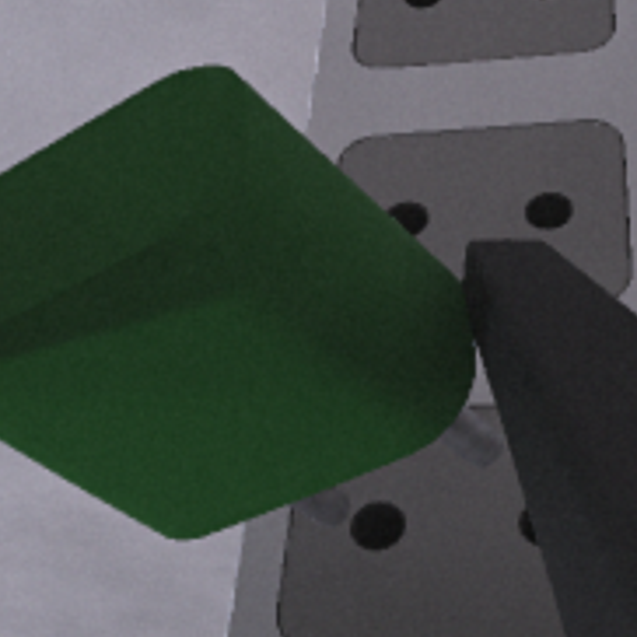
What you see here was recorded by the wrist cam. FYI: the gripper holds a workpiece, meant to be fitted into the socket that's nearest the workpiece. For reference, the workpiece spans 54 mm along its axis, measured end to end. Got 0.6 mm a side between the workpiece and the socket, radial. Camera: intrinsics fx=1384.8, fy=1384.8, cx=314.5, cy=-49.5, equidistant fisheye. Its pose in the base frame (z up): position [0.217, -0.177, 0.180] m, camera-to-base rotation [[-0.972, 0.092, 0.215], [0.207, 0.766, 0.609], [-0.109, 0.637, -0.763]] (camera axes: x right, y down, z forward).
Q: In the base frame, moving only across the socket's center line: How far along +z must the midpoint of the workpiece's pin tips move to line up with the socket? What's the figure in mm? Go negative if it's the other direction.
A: 0
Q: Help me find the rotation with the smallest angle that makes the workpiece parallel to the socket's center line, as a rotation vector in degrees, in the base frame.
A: [4, 0, -24]
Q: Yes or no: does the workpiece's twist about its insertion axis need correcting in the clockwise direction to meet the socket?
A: Yes
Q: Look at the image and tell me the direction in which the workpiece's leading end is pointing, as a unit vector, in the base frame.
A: [-0.40, 0.91, -0.06]
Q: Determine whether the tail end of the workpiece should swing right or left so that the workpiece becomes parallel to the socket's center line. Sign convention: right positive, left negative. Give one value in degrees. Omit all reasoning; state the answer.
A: 24
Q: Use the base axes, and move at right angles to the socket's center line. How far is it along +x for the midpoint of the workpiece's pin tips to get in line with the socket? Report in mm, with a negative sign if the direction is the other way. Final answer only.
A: -4
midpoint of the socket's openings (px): (462, 524)
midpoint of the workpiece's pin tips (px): (410, 482)
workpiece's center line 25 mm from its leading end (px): (264, 380)
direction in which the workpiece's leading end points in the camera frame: [0.59, 0.62, 0.52]
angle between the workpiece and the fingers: 74°
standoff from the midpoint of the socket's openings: 11 mm
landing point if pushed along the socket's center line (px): (425, 529)
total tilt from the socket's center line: 24°
